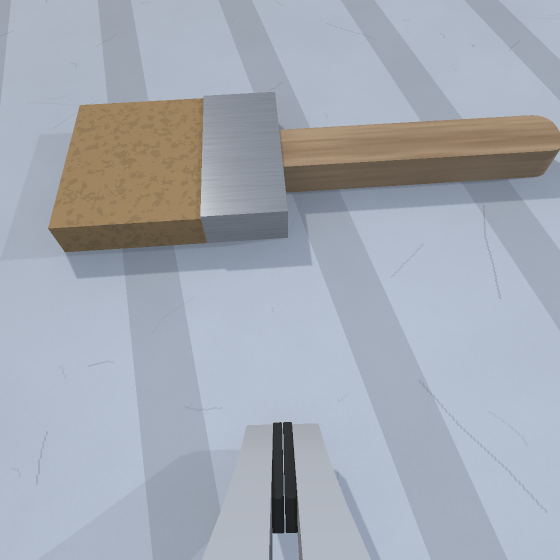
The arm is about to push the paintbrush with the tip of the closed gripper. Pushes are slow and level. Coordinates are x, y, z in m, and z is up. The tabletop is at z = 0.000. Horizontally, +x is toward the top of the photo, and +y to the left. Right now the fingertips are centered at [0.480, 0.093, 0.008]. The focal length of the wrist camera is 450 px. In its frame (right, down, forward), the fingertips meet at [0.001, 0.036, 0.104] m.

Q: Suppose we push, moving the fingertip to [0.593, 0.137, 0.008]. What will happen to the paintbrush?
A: It slides, and turns clockwise by about 30° (seen from above).

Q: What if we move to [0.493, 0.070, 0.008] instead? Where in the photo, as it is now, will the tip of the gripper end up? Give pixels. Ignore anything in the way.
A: [377, 380]

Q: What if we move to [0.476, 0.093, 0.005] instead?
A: [282, 453]

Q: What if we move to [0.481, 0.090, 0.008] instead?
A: [296, 429]
